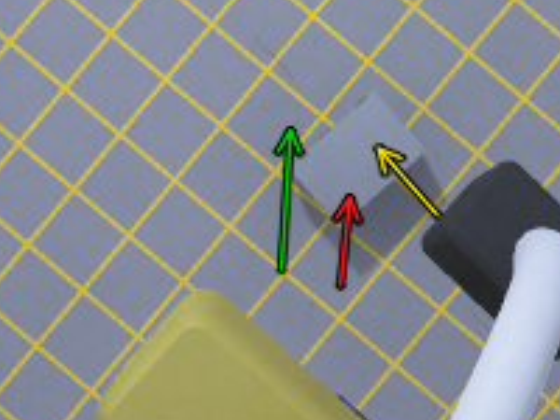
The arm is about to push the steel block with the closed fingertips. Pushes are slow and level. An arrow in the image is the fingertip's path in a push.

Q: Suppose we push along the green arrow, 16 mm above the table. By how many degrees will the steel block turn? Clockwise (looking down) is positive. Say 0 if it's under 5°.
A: 35
